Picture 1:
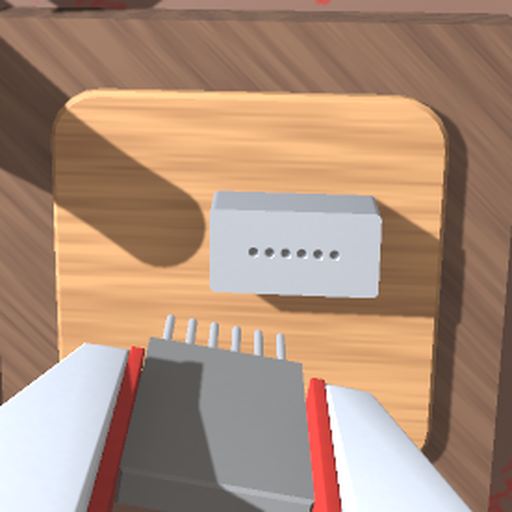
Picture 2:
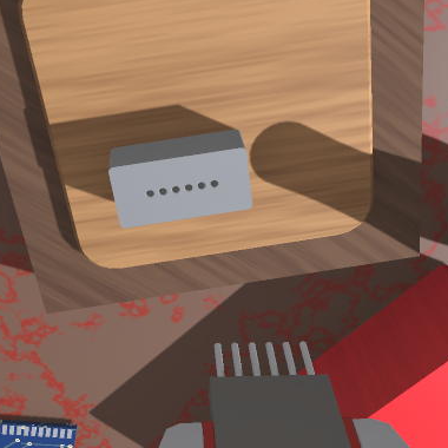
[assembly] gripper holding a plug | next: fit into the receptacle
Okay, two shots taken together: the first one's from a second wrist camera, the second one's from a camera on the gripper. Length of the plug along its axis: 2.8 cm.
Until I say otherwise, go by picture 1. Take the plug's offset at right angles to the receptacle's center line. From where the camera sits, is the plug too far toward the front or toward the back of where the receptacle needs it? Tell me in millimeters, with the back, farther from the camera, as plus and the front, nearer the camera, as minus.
-6.8 mm

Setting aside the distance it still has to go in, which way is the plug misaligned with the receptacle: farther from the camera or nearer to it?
Nearer

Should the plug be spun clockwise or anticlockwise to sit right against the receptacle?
anticlockwise

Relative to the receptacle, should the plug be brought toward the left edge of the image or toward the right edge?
It should be brought toward the right edge.
